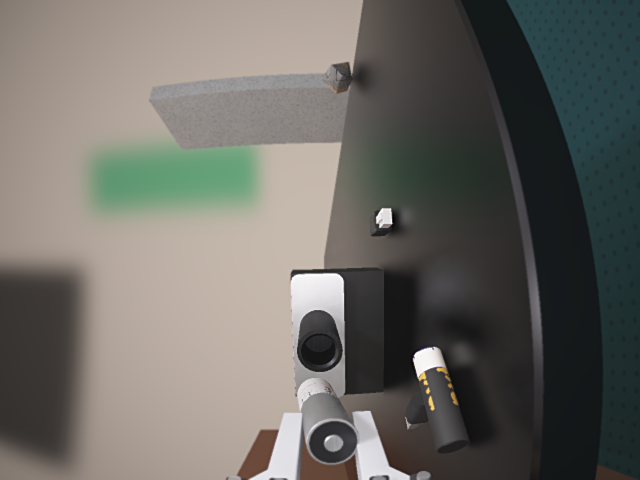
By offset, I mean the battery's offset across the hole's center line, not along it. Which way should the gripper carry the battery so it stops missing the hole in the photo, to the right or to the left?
It should carry it to the right.
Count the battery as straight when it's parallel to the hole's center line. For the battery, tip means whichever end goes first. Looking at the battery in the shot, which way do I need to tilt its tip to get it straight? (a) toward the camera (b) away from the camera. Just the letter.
a
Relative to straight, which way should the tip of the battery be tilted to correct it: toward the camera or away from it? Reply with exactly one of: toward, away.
toward
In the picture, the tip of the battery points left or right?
left
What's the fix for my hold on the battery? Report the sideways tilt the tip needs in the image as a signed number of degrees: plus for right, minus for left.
5°
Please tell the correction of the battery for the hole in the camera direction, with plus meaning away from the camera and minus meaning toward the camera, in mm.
-14.8 mm
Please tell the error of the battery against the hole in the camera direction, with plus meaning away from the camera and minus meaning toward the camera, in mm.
+14.8 mm
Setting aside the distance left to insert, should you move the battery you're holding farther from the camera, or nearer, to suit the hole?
Nearer
